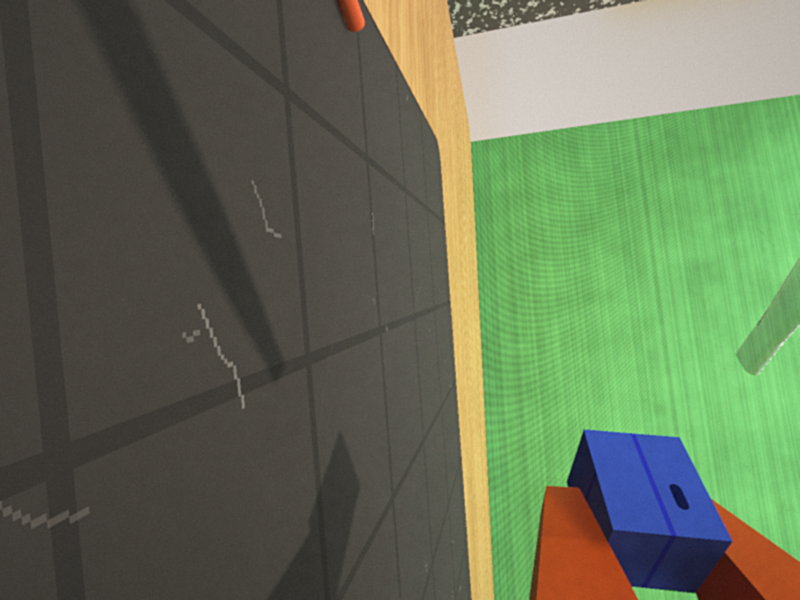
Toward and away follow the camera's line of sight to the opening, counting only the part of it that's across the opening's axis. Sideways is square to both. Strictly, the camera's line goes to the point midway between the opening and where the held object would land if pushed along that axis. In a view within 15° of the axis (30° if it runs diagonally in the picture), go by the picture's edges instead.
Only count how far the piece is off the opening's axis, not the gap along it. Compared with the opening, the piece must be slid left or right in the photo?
Right
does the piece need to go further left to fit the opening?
no
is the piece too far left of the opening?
yes
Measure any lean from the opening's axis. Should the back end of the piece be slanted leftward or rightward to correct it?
It should be slanted leftward.
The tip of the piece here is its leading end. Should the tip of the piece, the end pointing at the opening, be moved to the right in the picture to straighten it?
Yes
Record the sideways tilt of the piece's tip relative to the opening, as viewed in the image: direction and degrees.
Left, 6°
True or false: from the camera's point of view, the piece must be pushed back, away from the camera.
False
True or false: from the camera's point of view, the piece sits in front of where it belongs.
False
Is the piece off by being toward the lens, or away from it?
Away from the lens, 1.8 mm.
